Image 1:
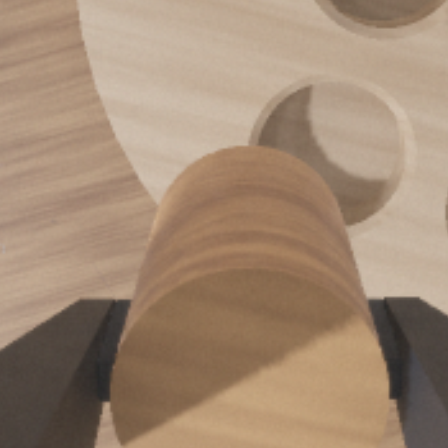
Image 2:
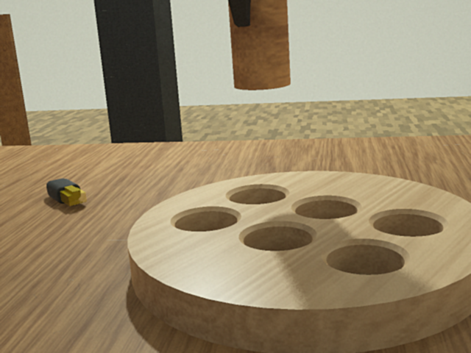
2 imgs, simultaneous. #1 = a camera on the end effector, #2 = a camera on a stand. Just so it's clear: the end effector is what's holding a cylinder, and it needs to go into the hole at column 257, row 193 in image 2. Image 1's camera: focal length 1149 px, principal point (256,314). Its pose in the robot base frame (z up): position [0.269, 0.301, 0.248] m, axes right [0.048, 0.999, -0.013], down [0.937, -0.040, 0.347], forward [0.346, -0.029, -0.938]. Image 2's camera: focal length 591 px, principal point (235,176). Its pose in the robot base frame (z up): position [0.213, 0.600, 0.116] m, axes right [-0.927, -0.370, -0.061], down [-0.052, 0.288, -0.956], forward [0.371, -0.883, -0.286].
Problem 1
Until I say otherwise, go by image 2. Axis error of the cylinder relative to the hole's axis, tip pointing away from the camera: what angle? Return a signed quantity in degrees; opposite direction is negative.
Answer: 1

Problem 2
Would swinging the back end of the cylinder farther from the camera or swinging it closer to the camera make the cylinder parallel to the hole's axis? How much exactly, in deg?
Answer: 1° farther

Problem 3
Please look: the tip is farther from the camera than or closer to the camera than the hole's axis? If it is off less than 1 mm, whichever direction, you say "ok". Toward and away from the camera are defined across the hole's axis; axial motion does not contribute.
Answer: Farther

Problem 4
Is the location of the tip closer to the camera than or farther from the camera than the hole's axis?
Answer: Farther
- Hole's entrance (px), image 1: (331,158)
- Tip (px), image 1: (248,240)
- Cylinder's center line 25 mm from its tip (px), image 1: (249,291)
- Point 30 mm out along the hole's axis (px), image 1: (339,194)
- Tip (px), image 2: (262,85)
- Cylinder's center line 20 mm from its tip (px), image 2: (260,48)
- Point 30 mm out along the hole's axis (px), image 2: (254,140)
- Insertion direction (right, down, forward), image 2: [0.06, 0.96, 0.29]
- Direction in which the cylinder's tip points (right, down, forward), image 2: [0.07, 0.95, 0.30]
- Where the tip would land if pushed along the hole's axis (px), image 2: (267,184)
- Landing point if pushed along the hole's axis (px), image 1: (254,161)

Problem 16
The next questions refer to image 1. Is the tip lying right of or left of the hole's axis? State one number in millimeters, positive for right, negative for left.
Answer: -16.1

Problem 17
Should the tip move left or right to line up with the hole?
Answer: Right
